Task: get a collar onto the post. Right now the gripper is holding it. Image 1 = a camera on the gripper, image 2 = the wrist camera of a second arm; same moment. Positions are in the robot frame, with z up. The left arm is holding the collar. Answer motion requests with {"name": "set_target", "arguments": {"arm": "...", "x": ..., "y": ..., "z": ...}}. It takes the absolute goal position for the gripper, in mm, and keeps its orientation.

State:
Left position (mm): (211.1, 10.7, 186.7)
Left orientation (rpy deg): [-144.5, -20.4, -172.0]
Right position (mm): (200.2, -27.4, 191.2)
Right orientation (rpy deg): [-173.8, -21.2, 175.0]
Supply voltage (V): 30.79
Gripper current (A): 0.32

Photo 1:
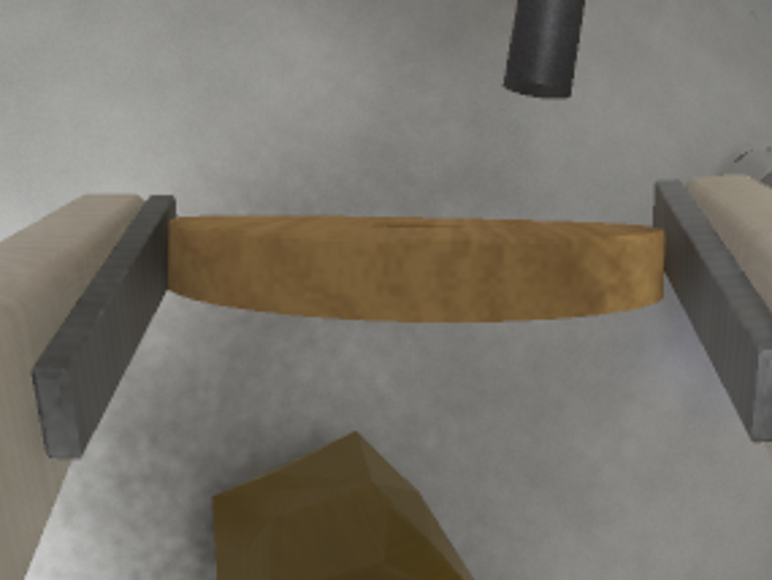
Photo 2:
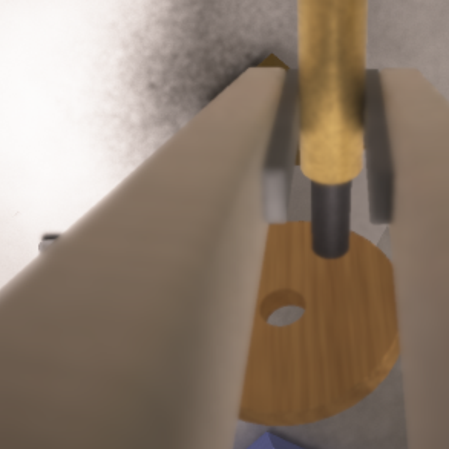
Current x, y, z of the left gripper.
(211.1, 10.7, 186.7)
